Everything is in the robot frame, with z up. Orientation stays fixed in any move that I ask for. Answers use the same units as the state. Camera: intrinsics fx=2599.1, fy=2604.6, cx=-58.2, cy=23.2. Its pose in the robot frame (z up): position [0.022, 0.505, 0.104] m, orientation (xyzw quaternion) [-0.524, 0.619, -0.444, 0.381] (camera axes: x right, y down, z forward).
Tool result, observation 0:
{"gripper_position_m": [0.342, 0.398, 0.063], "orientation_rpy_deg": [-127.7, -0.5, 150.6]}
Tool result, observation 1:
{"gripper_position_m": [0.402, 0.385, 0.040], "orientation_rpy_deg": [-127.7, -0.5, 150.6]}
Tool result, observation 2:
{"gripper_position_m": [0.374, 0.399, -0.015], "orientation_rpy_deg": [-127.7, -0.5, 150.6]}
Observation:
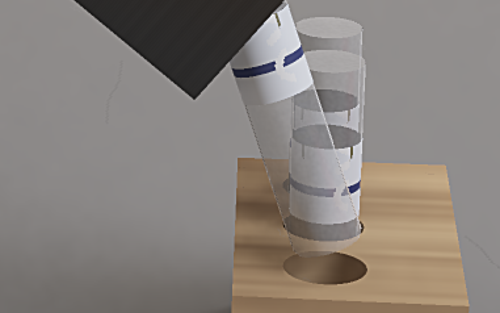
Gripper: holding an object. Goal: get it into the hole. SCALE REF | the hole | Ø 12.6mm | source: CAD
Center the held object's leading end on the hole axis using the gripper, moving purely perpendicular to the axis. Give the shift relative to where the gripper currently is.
[0.000, 0.000, 0.000]
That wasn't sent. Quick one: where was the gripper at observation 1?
[0.402, 0.385, 0.040]
